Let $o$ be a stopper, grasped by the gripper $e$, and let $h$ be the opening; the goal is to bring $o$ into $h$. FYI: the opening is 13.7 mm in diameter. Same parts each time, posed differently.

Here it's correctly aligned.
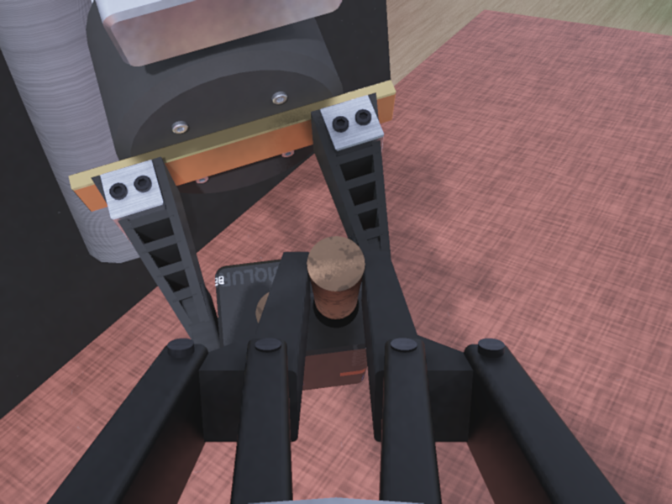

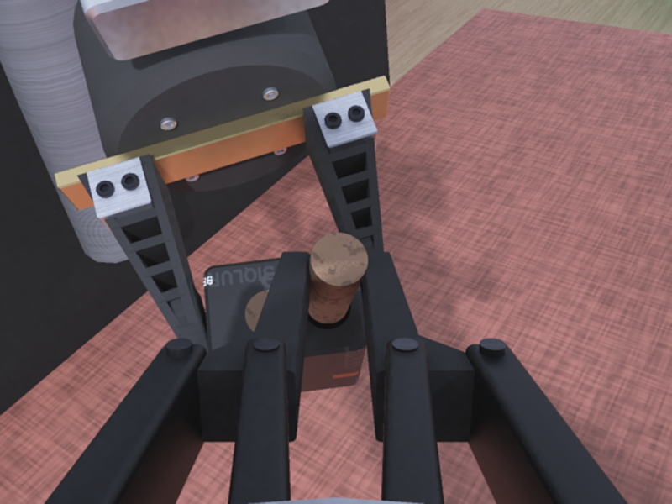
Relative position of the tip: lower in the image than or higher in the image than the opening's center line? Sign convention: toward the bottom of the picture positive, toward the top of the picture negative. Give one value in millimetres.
0
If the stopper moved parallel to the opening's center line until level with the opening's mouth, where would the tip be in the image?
(327, 306)

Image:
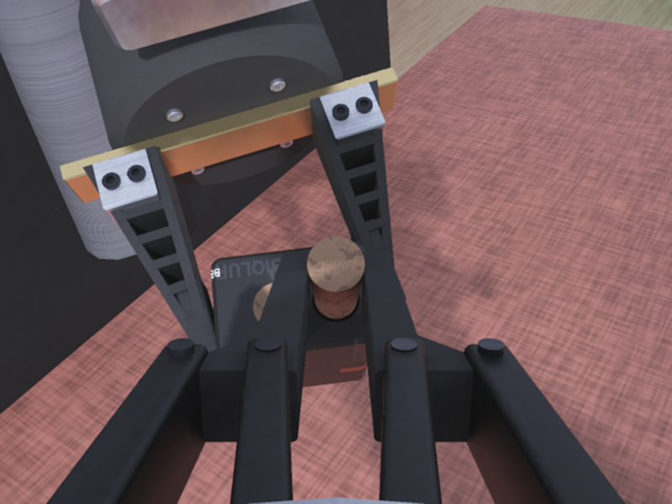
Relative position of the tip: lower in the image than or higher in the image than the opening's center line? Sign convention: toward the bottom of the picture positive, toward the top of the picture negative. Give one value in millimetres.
0
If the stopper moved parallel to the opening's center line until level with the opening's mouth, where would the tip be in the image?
(336, 298)

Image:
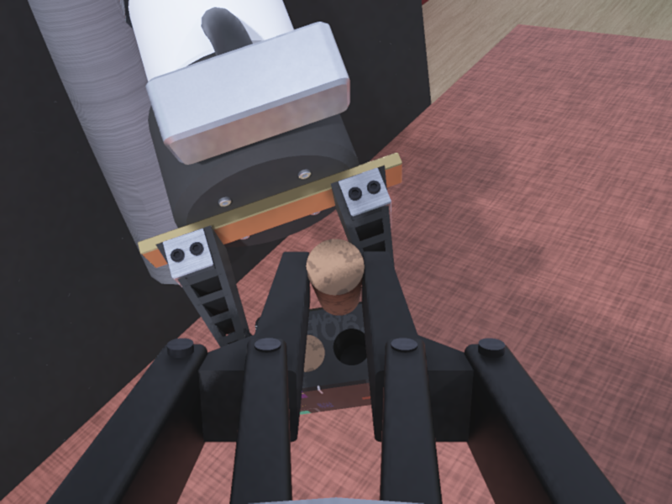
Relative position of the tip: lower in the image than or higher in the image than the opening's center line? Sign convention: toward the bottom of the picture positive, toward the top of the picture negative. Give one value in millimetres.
-4
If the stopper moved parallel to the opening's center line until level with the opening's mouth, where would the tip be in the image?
(351, 335)

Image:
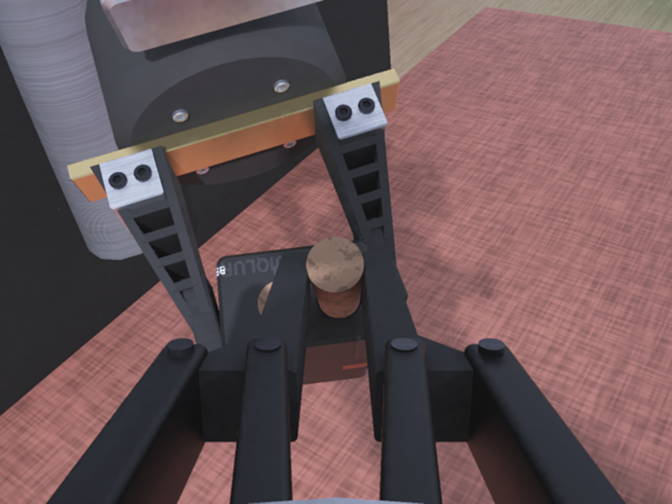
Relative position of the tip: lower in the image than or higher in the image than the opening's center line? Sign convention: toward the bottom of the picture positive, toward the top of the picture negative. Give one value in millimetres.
+2
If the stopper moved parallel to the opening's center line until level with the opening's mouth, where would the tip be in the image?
(339, 300)

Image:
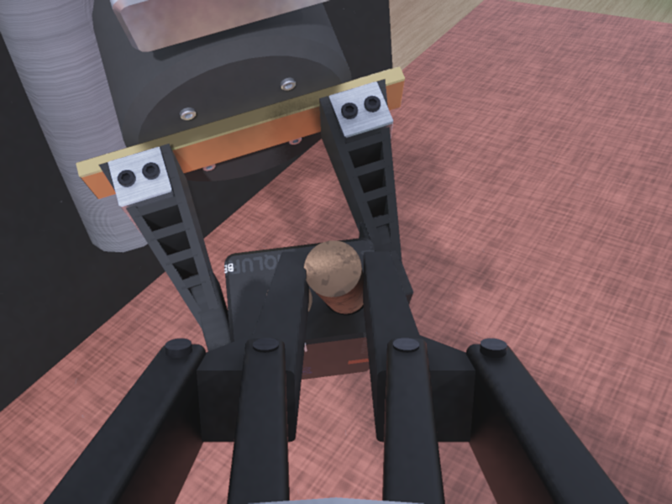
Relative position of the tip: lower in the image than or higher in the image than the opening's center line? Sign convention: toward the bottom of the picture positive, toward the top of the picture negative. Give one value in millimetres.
+2
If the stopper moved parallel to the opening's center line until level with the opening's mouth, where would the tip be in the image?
(345, 298)

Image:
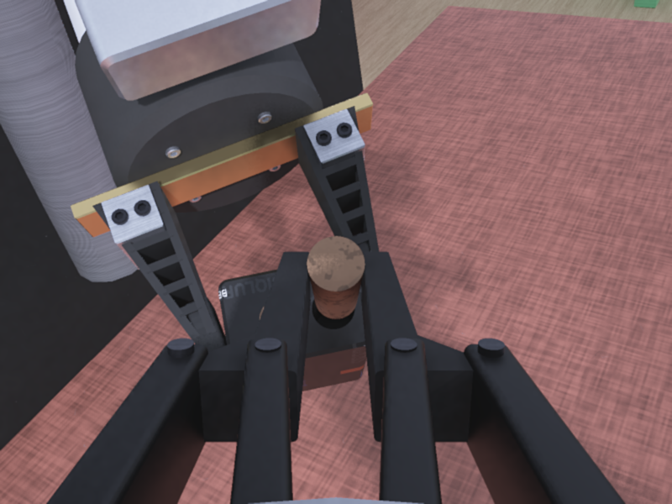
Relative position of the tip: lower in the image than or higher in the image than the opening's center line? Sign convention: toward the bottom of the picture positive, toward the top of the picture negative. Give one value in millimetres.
+3
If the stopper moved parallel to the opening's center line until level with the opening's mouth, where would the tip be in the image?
(336, 316)

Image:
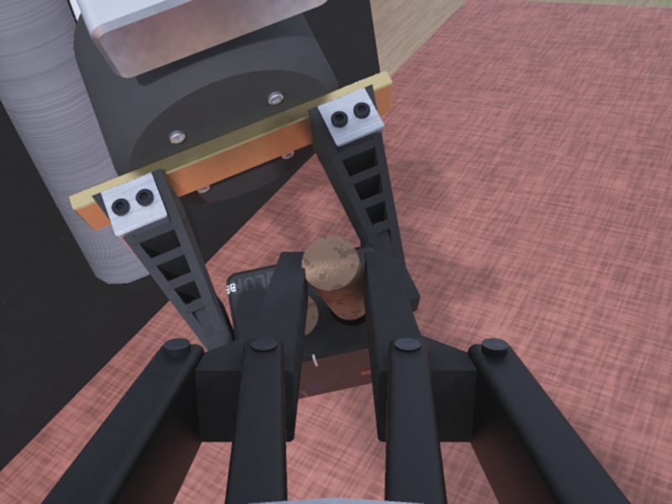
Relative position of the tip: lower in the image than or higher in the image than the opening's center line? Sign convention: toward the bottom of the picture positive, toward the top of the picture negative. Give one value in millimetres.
0
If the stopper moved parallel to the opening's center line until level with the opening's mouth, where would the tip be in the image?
(350, 302)
